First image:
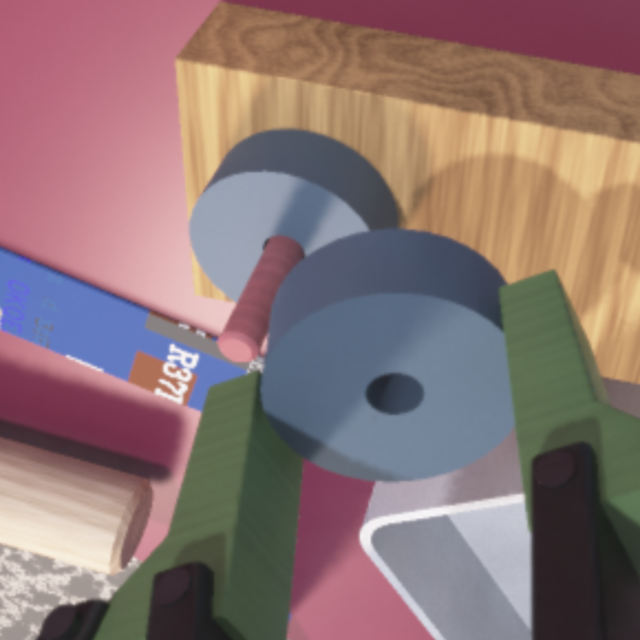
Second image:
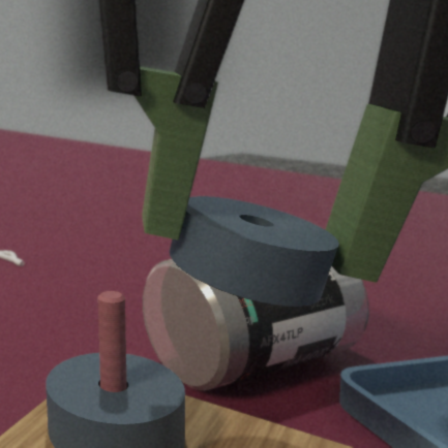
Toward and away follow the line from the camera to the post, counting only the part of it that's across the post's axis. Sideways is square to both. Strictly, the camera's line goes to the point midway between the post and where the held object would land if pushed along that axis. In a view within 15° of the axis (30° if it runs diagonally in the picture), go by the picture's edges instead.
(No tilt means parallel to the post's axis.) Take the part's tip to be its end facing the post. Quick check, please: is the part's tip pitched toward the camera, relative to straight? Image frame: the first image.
No
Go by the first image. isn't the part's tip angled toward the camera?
no
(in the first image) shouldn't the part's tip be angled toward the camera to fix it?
yes
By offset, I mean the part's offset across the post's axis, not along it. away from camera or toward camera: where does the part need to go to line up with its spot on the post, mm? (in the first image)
away from camera, 25 mm
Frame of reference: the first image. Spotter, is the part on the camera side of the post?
Yes
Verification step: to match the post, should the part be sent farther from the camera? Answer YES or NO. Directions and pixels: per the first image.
YES
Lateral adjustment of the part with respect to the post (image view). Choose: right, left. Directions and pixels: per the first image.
Left
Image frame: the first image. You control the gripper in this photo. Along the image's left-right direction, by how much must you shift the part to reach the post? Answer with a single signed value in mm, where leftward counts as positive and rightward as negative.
+21 mm
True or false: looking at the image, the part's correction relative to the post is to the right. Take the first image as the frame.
False
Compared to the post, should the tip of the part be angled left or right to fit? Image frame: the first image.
Right.
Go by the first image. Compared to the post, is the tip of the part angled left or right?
Left.
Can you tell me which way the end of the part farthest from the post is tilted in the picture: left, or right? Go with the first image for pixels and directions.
Right
